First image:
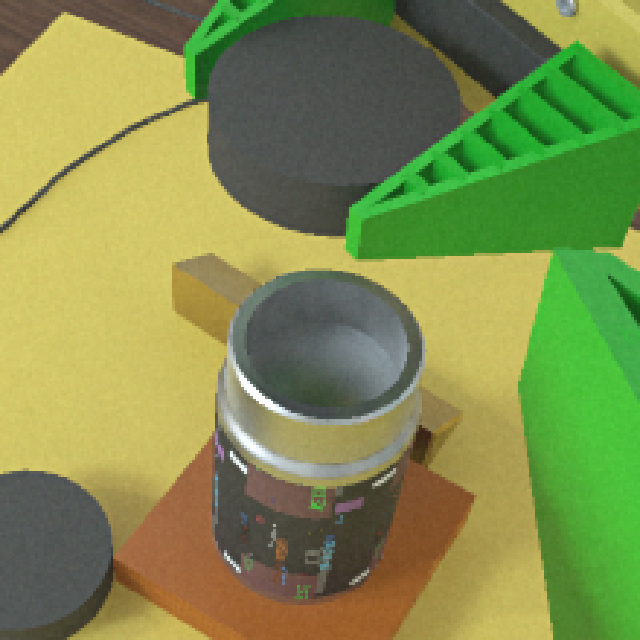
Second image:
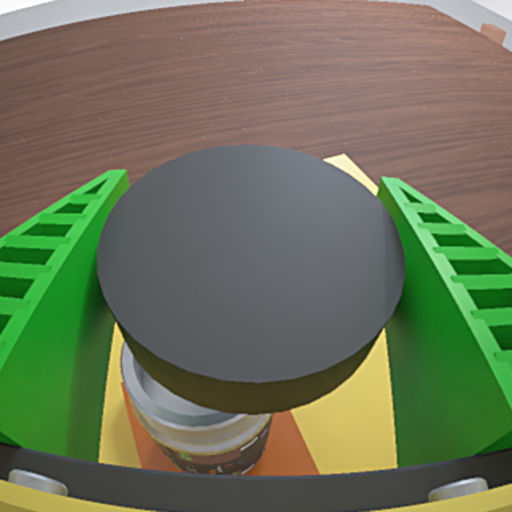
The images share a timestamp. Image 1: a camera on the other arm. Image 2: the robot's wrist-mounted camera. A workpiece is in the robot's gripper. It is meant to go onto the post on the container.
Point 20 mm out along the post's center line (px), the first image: (335, 284)
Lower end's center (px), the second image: (250, 285)
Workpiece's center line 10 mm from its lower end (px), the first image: (333, 111)
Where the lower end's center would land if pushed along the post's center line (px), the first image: (311, 288)
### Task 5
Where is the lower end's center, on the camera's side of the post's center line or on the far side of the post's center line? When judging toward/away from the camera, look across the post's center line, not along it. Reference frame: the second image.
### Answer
Camera's side
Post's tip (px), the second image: (196, 353)
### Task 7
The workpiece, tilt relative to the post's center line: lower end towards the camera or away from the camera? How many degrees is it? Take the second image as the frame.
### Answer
0 deg
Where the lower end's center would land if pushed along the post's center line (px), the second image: (247, 377)
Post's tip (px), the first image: (327, 341)
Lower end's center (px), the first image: (328, 148)
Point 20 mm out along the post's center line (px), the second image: (189, 318)
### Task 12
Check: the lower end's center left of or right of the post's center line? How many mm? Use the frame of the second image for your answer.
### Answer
Right, 13.6 mm
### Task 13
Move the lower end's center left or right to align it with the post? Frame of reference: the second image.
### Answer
Left
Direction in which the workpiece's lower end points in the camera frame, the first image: [-0.05, 0.58, 0.81]
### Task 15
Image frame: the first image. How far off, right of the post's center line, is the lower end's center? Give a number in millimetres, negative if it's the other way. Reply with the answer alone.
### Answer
-5.3
